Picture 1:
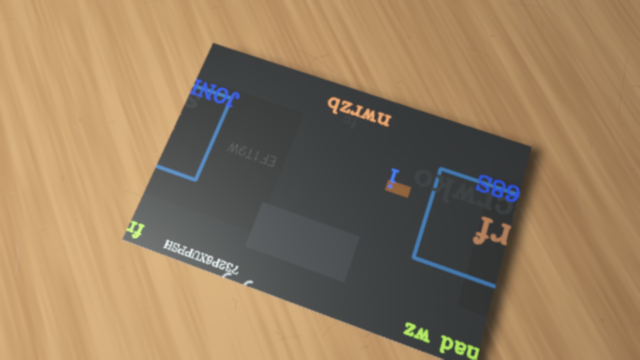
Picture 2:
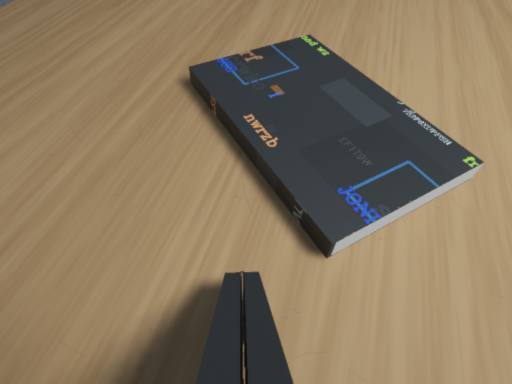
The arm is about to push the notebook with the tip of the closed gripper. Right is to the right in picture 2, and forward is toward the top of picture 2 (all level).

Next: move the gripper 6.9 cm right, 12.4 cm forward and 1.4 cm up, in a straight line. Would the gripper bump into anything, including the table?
Yes.

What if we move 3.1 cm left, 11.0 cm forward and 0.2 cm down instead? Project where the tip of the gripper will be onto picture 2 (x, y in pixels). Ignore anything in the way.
[192, 106]

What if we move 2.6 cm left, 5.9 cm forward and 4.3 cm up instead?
[175, 92]

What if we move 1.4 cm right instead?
[279, 289]

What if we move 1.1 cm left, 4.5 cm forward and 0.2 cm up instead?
[220, 189]

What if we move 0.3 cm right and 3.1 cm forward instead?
[250, 219]
